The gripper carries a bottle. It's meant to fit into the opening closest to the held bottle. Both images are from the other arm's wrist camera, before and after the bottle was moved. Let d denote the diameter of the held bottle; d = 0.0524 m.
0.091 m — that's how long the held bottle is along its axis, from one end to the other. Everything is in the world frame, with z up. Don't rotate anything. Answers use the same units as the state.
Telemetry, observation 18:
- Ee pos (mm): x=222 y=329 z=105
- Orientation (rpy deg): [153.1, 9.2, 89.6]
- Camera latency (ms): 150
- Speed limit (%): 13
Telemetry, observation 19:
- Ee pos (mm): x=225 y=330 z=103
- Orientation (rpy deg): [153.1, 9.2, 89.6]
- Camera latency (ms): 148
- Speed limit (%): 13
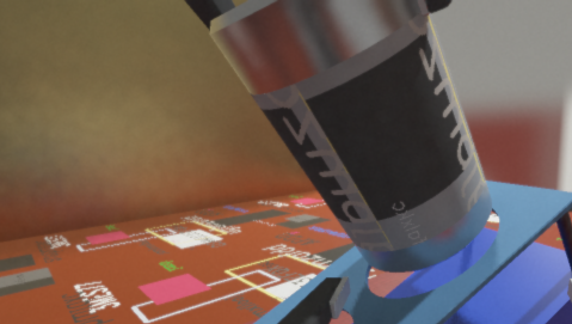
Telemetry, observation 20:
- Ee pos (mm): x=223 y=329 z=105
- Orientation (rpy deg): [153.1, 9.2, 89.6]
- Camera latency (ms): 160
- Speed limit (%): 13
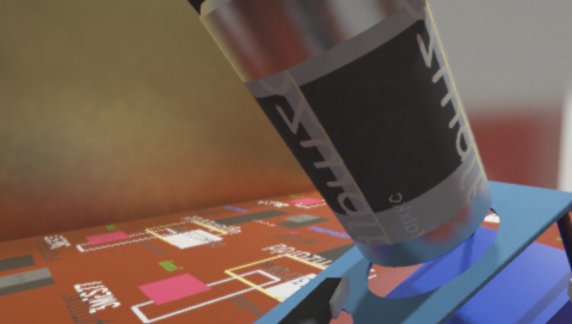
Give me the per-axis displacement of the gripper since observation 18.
x=1 y=0 z=0
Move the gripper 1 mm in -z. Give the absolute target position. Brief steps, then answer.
Now at x=223 y=329 z=105
Move by x=0 y=0 z=-1
x: 223 + 0 = 223
y: 329 + 0 = 329
z: 105 - 1 = 104
=> x=223 y=329 z=104
